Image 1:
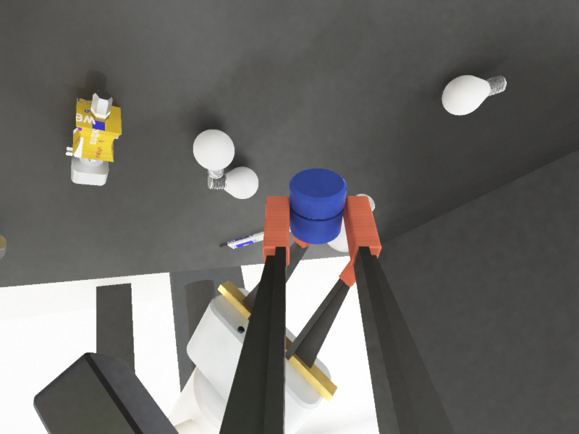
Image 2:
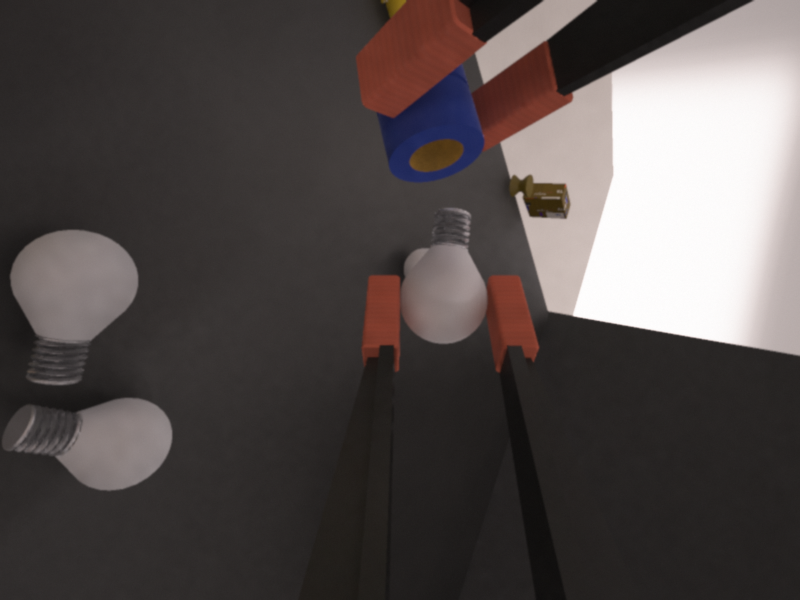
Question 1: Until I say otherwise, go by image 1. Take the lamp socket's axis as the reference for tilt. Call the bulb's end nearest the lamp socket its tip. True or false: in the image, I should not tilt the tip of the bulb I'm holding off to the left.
False

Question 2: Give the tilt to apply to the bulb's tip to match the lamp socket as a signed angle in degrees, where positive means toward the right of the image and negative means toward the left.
-15°

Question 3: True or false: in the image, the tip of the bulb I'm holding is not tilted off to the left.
True

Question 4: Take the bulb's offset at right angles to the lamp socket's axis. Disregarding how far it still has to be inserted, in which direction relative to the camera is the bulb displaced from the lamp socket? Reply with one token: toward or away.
away

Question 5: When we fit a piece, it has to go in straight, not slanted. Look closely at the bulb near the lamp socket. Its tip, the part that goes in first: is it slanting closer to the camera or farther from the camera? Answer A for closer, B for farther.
A

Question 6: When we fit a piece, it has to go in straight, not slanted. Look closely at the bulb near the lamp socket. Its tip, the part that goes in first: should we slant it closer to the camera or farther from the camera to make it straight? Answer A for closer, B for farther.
B

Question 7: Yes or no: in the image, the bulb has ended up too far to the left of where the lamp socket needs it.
No

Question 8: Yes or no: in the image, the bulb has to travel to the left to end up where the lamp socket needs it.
Yes

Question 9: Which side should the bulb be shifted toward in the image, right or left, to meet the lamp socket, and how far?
Left, 21.8 mm
